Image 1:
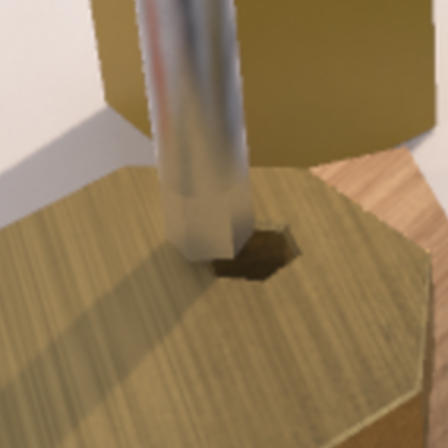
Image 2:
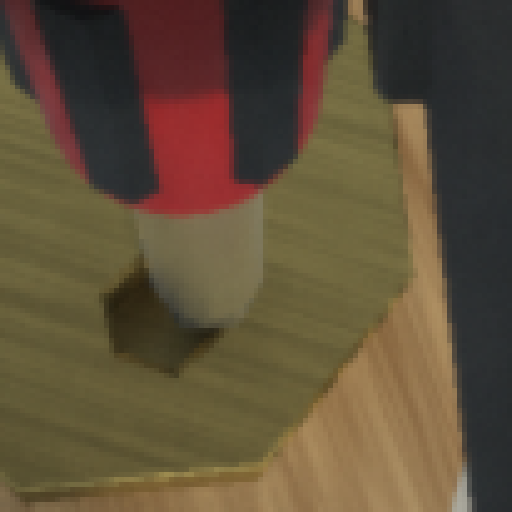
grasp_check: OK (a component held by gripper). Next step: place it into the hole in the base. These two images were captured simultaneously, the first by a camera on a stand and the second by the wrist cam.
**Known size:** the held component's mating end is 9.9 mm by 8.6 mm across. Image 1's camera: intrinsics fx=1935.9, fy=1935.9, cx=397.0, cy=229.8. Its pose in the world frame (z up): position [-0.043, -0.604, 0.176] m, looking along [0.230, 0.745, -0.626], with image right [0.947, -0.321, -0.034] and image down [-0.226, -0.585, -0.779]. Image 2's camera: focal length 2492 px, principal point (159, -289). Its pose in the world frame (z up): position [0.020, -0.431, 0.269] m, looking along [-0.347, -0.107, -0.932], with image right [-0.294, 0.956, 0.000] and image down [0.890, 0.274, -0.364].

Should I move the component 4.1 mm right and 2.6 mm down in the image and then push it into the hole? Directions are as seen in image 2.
Not yet. That move goes the wrong way. Swing the component's top 2° right, pivoting on its lower end. Twist it 17° clockwise, as seen from its top. Shift the component 4.1 mm left and 2.6 mm down in the image. Then push it straight in.
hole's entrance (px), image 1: (249, 249)
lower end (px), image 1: (210, 238)
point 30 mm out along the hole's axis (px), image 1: (225, 20)
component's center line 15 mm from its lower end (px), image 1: (199, 132)
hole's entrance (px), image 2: (163, 310)
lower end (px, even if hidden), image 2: (208, 281)
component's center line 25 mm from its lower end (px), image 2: (201, 231)
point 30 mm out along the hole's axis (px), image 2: (163, 257)
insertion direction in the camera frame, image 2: [0.00, 0.36, 0.93]
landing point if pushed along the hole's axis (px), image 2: (207, 282)
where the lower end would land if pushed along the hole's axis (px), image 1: (211, 240)
